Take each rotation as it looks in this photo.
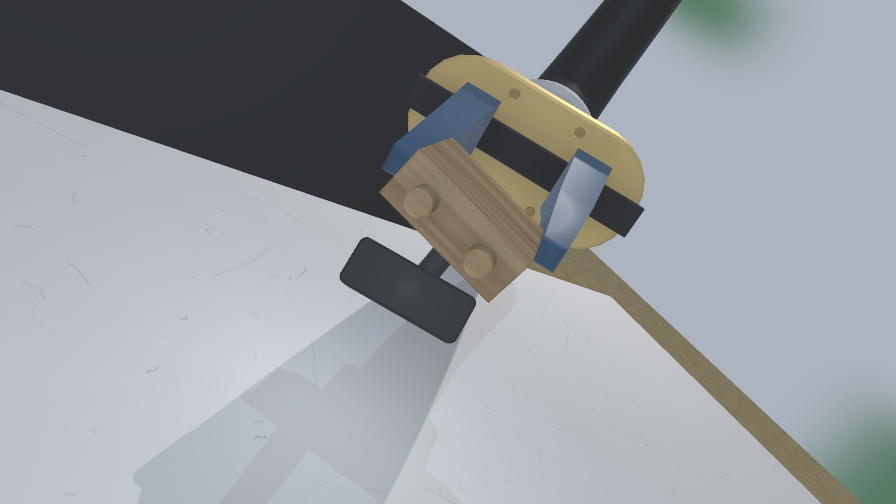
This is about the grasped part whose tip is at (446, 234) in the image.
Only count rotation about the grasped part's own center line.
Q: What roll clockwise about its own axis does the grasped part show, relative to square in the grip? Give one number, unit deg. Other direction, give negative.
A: 14
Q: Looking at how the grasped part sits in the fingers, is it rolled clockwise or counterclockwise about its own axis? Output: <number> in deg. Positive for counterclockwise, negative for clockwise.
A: -14
